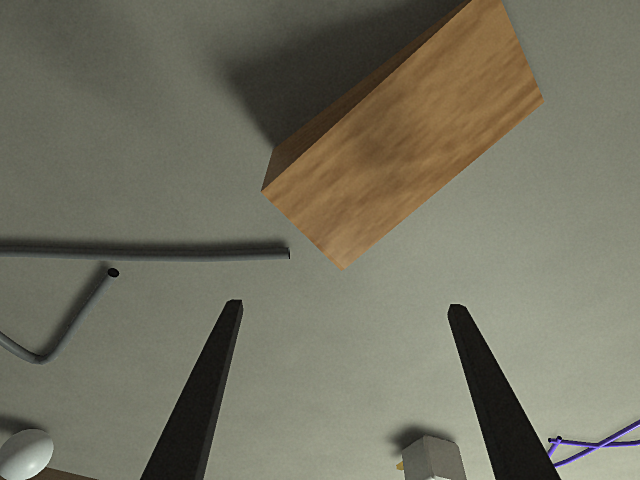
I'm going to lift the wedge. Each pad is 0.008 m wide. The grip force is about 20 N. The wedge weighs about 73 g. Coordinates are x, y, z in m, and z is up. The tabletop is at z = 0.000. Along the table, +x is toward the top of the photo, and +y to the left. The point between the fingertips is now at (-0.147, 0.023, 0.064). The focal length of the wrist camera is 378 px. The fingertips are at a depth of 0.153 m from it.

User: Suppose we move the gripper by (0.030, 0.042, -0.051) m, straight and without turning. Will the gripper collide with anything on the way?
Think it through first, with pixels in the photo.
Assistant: Path of the gripper's tip: (345, 307) to (253, 177)
Height above the table: 0.064 m to 0.013 m
After 0.049 m, a finger hits the wedge at (374, 223).
Answer: Yes
